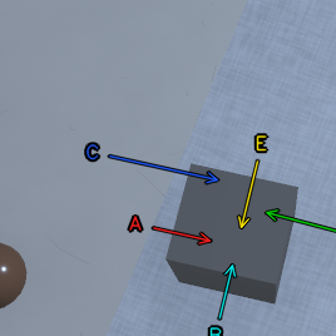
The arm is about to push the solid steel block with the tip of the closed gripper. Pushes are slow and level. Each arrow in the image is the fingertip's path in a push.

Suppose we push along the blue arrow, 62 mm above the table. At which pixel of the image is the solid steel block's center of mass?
[235, 237]

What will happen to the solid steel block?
It slides, and turns clockwise by about 25° (seen from above).
